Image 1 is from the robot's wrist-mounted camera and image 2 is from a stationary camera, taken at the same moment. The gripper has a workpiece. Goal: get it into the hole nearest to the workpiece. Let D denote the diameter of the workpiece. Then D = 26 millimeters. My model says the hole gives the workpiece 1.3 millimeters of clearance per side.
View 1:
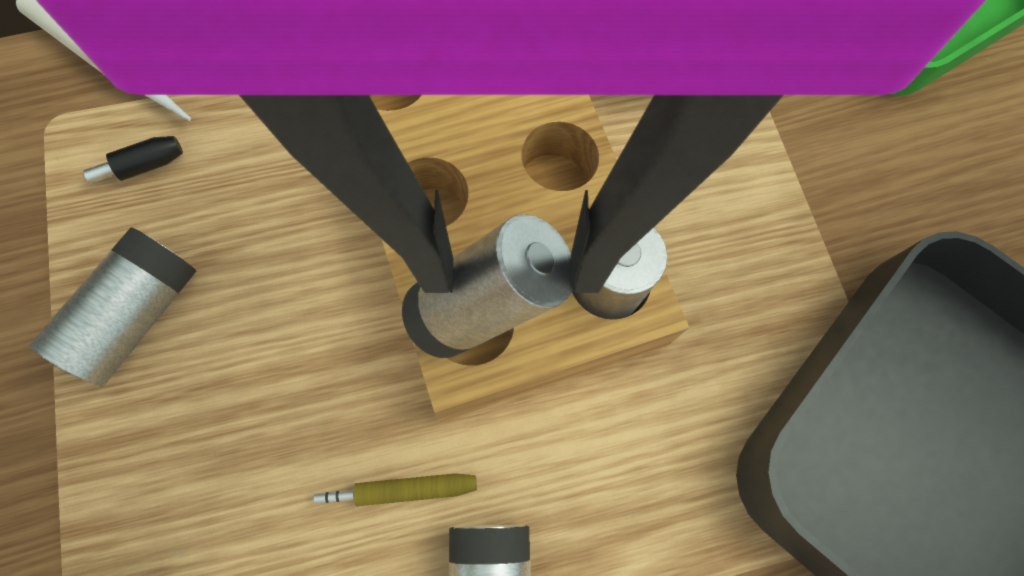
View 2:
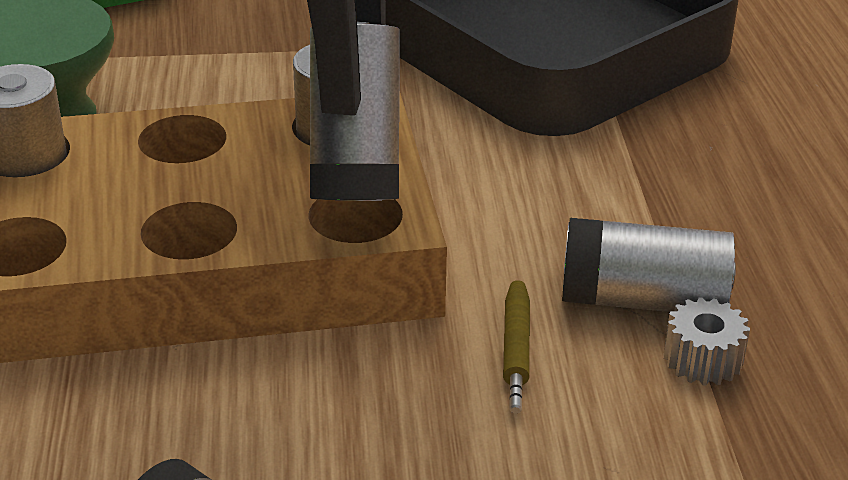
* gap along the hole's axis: 13.1 mm
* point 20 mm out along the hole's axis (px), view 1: (471, 306)
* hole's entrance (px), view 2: (355, 214)
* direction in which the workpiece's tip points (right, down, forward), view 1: [-0.60, 0.34, 0.73]
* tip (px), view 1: (438, 318)
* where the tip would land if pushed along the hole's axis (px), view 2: (355, 235)
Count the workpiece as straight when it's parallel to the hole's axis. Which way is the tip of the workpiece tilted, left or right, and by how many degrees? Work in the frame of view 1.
Left, 34 degrees
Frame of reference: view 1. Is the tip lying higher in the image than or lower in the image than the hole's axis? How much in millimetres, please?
lower, 2.0 mm
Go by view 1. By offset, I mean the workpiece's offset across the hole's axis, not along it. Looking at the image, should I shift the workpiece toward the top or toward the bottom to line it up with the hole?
Shift it toward the top of the image.
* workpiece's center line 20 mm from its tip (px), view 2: (354, 130)
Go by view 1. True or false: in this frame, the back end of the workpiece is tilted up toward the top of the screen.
True
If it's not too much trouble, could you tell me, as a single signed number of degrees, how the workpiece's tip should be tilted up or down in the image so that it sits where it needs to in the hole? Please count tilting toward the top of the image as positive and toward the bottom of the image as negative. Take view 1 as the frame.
+5°
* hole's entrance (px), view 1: (471, 323)
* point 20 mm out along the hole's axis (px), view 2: (354, 159)
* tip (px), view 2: (354, 199)
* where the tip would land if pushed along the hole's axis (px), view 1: (440, 328)
